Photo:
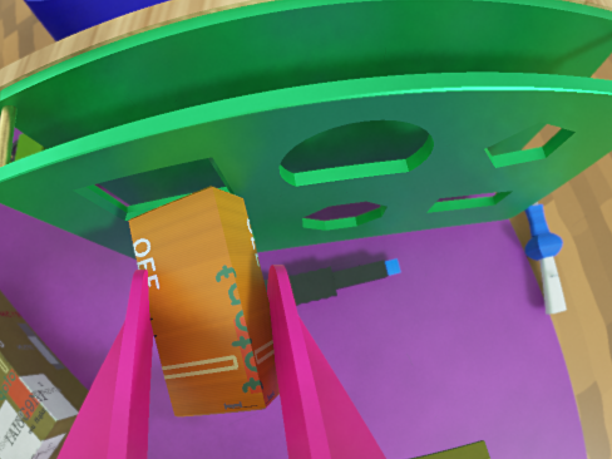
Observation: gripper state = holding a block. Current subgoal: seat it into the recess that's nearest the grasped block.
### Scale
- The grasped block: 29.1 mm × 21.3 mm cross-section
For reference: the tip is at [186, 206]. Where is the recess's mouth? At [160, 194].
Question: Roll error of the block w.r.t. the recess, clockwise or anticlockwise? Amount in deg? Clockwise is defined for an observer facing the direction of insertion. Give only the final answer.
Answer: 14 deg anticlockwise
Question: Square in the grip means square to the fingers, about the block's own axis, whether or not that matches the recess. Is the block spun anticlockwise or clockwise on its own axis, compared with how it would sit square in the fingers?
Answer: Anticlockwise
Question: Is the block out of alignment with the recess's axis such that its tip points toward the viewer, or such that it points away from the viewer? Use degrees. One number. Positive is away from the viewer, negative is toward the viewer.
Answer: -4
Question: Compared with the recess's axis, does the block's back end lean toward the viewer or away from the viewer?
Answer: Away
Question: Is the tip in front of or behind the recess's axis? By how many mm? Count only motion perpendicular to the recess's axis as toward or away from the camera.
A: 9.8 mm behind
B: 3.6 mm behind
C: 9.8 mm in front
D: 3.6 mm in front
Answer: B
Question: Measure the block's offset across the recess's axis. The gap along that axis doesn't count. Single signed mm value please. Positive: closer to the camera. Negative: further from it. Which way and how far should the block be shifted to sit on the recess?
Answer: 3.6
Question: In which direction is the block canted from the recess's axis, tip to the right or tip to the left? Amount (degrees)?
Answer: 8 deg left
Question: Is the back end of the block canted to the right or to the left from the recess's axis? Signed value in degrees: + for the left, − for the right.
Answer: -8
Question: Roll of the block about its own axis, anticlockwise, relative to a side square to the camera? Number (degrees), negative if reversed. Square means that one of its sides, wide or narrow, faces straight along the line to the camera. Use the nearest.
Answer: 28
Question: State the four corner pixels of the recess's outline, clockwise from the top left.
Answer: [82, 191], [206, 161], [230, 198], [127, 218]
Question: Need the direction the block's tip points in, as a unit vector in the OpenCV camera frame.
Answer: [-0.23, -0.97, 0.07]
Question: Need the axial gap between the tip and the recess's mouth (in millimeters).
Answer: 3.3
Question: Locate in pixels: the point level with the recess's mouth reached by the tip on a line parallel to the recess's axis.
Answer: [185, 196]
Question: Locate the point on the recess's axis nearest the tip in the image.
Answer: [161, 204]
